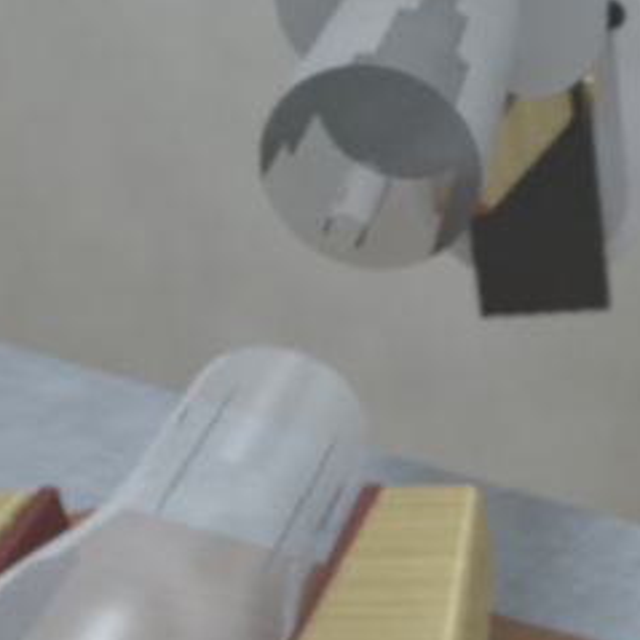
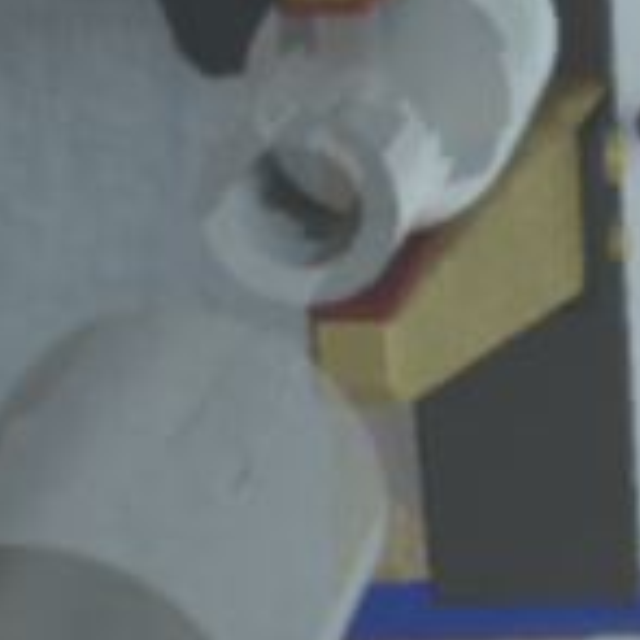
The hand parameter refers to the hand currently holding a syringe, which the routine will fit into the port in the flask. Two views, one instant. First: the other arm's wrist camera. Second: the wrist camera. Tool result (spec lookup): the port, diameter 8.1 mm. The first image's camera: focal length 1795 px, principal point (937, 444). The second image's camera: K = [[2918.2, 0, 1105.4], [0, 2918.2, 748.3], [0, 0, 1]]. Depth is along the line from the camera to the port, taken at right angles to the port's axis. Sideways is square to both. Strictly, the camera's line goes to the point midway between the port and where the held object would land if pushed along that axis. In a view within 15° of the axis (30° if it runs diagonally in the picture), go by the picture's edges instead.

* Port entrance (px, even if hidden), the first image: (279, 424)
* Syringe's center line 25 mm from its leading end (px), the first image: (384, 141)

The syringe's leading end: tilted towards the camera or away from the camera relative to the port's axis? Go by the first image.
Towards

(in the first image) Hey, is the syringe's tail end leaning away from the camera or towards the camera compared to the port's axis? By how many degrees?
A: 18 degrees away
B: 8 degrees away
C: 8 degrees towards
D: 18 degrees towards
B
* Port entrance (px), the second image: (298, 207)

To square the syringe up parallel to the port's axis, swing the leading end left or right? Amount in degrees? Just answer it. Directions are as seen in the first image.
4 degrees left
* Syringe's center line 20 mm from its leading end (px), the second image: (174, 517)
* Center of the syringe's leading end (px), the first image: (344, 232)
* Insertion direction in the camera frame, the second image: [-0.07, -0.41, 0.91]
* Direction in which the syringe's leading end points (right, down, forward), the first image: [0.14, 0.45, -0.88]
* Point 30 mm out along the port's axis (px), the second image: (198, 341)
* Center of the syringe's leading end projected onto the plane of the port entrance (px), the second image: (351, 236)
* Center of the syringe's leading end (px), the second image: (273, 353)
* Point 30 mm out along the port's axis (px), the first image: (385, 246)

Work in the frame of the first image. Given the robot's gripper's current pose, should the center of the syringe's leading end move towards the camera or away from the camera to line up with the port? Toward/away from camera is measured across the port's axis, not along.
Away

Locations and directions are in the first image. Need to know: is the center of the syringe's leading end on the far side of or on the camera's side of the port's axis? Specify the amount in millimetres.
1.4 mm to the camera's side
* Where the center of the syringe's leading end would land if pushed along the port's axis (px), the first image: (244, 387)
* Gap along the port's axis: 26.2 mm

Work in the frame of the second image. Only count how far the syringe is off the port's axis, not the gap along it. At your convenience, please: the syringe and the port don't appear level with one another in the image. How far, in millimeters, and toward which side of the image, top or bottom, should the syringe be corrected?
Toward the top, 1.9 mm

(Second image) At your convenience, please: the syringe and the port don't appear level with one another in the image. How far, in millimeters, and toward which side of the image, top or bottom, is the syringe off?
Toward the bottom, 1.9 mm

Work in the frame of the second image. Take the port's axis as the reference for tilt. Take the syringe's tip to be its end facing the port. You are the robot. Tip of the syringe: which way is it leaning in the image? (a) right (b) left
a

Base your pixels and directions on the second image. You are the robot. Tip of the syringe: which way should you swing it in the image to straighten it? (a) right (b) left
b
